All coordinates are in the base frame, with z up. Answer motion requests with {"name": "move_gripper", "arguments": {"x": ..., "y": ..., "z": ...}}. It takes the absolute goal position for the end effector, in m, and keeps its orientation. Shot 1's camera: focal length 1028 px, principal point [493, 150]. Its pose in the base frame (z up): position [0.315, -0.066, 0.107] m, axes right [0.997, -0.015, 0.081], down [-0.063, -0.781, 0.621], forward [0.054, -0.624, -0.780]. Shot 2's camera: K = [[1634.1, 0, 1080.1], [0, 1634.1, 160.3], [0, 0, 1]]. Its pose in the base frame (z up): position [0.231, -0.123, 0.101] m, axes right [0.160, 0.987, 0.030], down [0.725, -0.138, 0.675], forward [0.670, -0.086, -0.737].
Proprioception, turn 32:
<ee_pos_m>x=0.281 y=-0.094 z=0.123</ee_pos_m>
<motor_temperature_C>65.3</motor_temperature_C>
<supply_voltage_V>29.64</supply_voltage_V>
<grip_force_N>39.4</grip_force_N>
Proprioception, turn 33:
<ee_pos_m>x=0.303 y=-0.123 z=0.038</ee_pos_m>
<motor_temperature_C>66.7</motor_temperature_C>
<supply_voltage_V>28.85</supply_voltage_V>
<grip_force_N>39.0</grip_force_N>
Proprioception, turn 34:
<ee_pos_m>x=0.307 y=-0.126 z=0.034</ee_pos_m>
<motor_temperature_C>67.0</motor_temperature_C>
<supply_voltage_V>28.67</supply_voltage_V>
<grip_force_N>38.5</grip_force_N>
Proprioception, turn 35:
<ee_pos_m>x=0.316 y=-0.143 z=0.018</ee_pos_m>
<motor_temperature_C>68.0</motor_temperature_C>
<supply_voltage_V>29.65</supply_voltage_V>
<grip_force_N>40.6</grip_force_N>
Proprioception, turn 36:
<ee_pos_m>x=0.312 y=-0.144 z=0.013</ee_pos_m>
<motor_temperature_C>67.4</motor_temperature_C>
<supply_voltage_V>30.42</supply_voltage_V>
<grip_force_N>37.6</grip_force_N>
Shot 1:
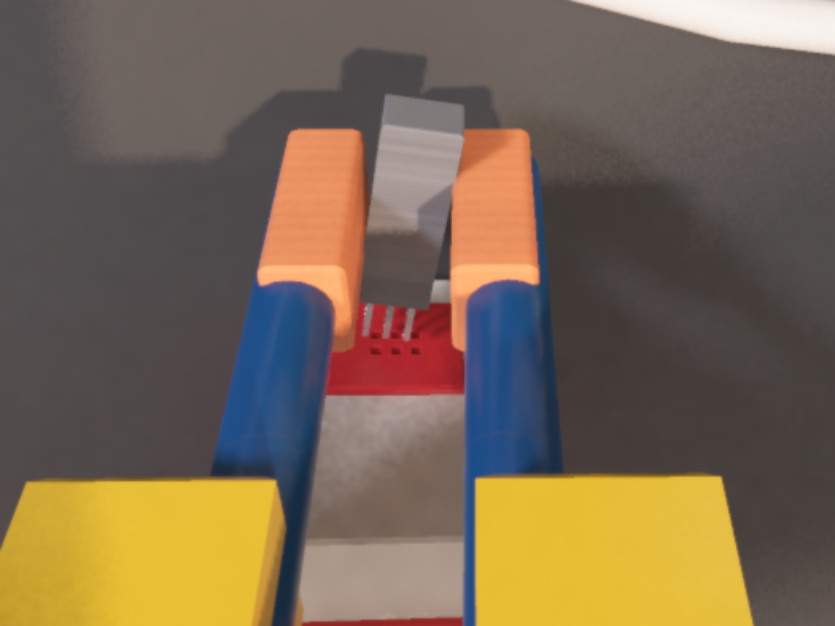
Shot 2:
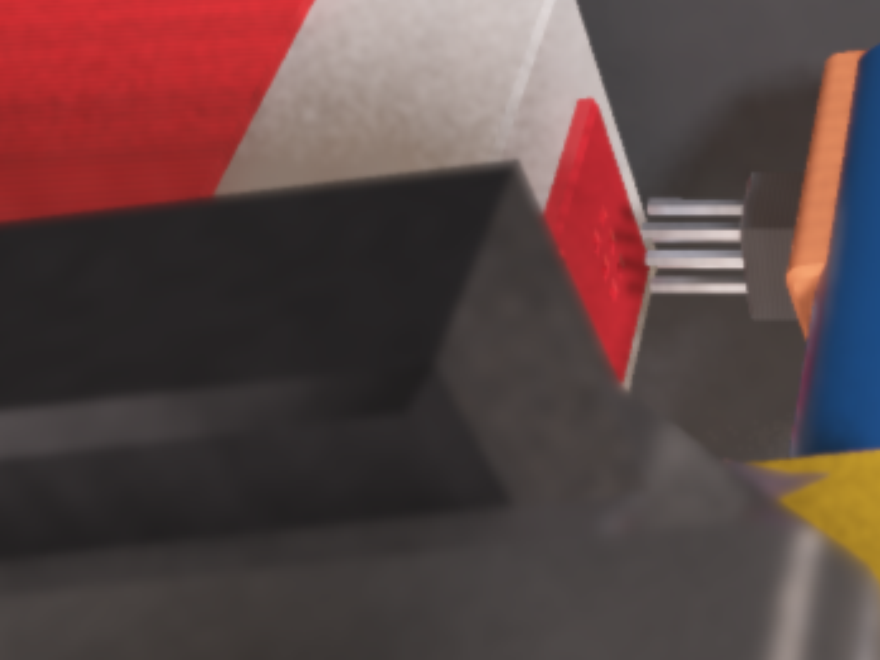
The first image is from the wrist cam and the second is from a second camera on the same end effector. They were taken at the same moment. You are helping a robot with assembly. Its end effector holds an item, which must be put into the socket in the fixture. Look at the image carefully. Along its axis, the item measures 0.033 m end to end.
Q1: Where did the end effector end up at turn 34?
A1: x=0.307 y=-0.126 z=0.034

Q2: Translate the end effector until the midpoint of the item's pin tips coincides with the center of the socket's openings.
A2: {"name": "move_gripper", "arguments": {"x": 0.313, "y": -0.148, "z": 0.012}}

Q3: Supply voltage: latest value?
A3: 30.42 V
